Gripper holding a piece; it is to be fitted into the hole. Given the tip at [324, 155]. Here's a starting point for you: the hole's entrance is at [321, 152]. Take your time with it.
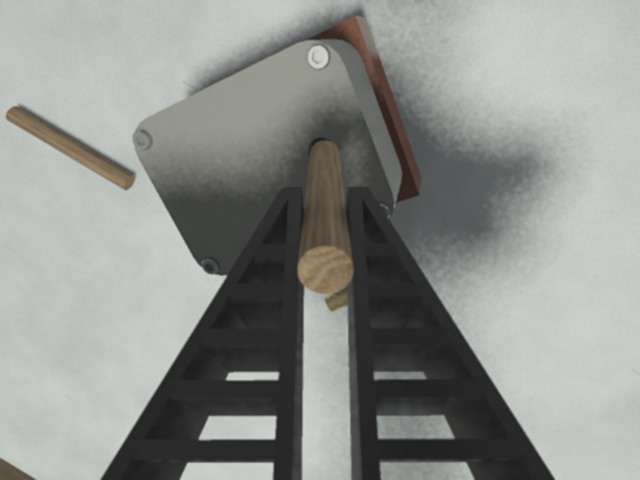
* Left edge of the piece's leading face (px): [310, 155]
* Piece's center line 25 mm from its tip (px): [325, 185]
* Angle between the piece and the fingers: 37 degrees
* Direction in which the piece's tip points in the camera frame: [0.00, -0.44, 0.90]
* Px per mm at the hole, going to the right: 3.4
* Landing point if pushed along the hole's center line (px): [330, 148]

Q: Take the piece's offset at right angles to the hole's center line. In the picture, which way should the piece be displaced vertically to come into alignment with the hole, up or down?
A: Down

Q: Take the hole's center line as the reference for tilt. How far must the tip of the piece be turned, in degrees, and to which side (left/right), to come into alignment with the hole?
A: 13 degrees, right

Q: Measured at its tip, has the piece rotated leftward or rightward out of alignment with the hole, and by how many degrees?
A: Leftward, 13°

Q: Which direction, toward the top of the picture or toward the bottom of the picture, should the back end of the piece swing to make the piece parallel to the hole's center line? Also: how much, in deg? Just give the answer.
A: 1 degree up

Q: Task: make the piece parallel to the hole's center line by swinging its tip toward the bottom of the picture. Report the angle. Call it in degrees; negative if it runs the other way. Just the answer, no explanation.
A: 1
